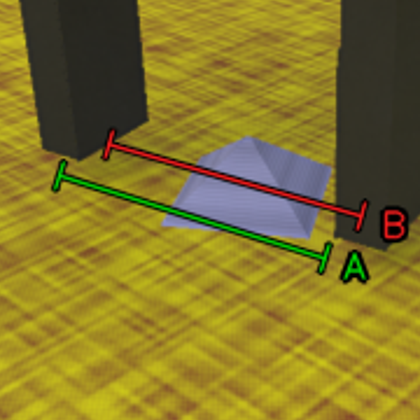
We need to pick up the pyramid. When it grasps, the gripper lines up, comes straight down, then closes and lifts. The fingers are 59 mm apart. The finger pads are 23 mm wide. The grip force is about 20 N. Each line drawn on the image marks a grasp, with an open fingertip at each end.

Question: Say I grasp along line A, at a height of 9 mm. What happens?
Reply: The fingers miss it, and close on air.
